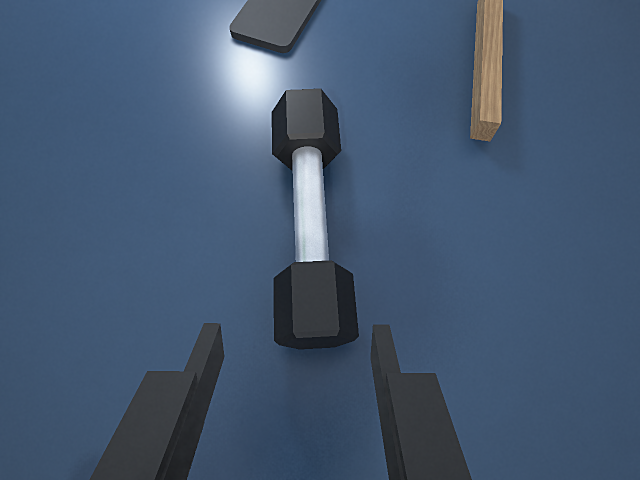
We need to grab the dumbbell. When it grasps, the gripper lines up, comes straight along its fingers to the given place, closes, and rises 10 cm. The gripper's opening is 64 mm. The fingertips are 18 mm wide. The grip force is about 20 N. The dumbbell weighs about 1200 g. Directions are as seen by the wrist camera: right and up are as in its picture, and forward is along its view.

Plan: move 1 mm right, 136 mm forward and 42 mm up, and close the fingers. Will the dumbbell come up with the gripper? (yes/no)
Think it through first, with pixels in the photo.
Open fingertips: (266, 241) and (350, 242)
Their height above the table: 12 mm
Way in: a finger hits the dumbbell at (352, 273).
Answer: no
